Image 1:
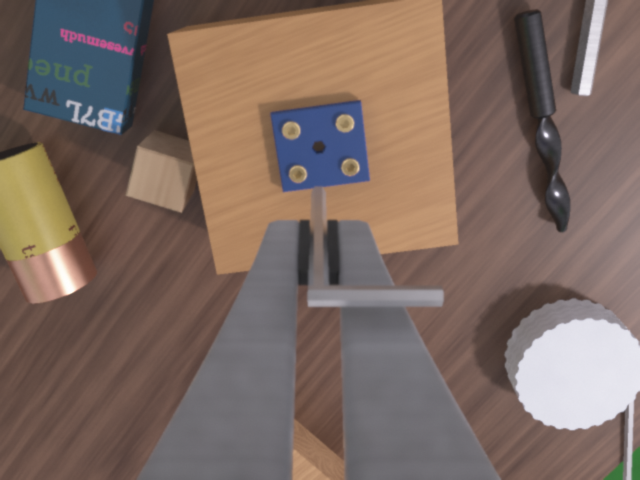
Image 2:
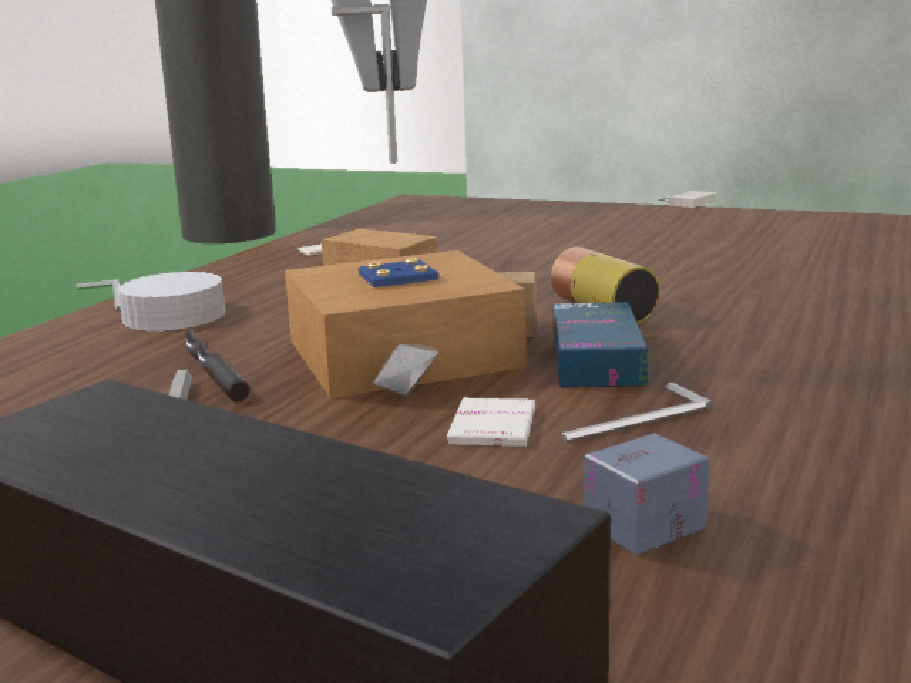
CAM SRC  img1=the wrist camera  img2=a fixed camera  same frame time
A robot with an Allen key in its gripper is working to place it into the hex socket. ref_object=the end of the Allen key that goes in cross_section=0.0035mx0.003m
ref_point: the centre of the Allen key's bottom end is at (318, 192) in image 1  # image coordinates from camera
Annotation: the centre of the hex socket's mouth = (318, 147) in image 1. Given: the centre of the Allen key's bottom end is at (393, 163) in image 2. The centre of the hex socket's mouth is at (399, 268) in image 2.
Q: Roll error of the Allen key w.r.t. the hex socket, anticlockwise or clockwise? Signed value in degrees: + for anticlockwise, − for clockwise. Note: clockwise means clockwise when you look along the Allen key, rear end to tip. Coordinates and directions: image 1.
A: -7.7
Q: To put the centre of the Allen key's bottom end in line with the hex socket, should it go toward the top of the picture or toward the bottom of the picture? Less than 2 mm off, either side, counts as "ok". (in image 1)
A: ok
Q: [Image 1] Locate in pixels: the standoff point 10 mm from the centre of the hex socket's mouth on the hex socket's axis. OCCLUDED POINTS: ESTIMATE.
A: (318, 155)
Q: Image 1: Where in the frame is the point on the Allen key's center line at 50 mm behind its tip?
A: (318, 277)
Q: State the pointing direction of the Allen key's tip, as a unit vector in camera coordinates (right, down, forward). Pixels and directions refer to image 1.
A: [0.00, -0.36, 0.93]
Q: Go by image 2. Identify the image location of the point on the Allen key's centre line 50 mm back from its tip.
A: (386, 29)
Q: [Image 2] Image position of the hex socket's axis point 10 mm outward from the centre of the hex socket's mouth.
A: (398, 244)
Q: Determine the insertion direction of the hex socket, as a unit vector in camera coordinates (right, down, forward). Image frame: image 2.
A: [0.04, 0.95, 0.31]
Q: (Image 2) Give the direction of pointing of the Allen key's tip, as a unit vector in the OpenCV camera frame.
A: [0.04, 0.95, 0.31]
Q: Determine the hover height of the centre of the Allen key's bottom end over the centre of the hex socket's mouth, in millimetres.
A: 42.5 mm
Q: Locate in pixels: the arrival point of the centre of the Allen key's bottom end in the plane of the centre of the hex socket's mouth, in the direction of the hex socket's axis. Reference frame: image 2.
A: (399, 268)
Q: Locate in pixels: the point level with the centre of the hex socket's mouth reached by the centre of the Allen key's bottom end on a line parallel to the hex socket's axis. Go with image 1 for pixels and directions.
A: (318, 149)
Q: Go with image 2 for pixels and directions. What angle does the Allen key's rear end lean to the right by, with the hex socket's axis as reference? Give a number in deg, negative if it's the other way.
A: 0.0
